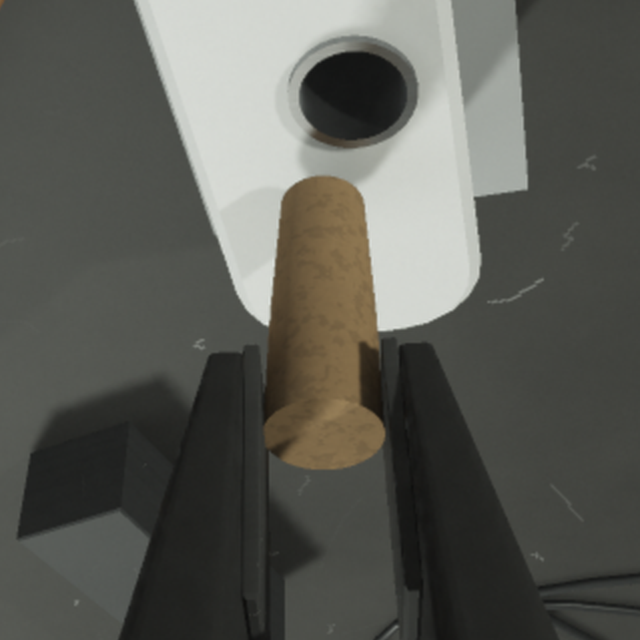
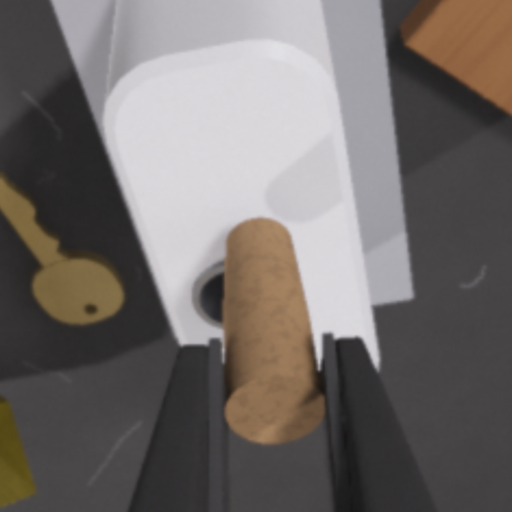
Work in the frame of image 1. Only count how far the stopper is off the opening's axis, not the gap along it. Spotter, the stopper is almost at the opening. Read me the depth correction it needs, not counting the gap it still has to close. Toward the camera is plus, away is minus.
+14.2 mm
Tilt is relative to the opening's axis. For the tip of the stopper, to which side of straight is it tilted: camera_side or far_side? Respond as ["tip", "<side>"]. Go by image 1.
["tip", "camera_side"]
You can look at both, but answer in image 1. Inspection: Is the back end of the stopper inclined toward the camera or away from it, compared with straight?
The back end is inclined 1.8° away from the camera.
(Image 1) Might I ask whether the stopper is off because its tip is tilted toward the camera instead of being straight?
Yes
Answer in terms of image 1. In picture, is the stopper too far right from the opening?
No
